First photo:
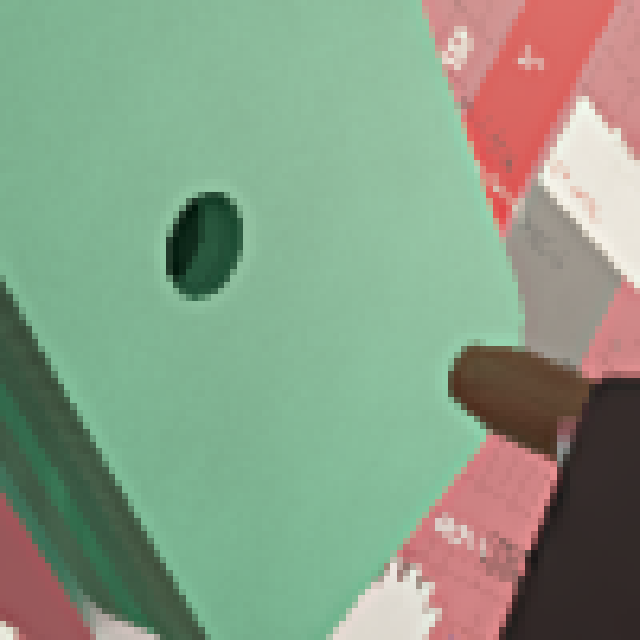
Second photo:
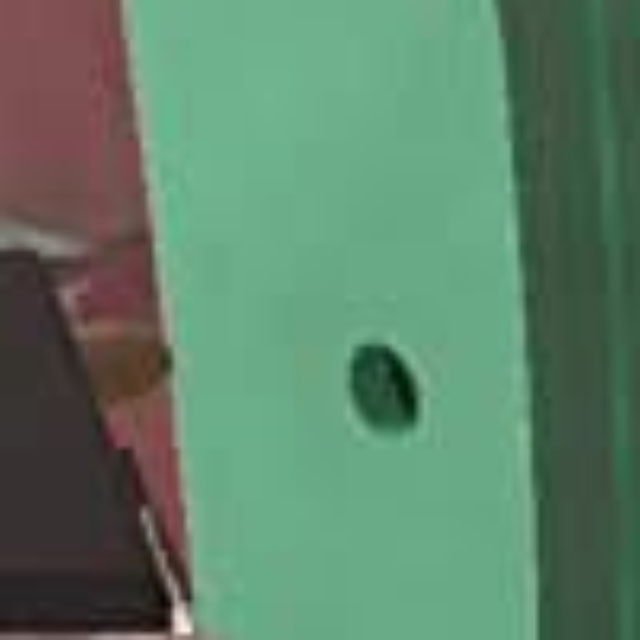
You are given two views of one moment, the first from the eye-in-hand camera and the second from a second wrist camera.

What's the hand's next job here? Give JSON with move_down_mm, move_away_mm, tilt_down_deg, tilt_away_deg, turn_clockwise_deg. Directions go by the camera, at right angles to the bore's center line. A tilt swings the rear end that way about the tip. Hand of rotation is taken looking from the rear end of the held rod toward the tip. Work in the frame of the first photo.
{"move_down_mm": -4.7, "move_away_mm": -9.2, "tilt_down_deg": -7, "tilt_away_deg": -4, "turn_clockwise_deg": 0}
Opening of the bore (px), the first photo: [205, 245]
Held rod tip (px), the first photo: [465, 371]
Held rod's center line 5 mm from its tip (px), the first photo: [510, 391]
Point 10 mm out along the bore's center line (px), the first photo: [282, 266]
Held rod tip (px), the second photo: [155, 359]
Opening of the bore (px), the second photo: [383, 391]
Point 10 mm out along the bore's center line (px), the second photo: [309, 419]
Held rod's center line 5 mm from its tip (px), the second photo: [113, 366]
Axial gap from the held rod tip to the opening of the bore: 26 mm
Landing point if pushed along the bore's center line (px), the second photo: [361, 290]
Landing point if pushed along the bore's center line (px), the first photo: [254, 310]
